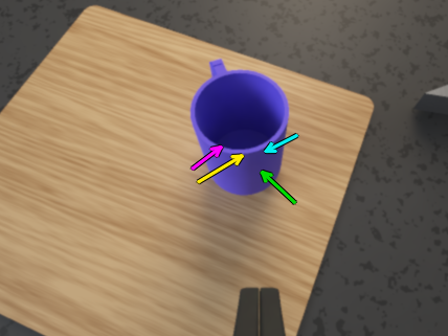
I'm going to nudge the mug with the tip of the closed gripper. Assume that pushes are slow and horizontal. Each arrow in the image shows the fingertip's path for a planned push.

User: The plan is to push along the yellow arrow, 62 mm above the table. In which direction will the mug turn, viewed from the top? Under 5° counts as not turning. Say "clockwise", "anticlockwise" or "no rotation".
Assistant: anticlockwise
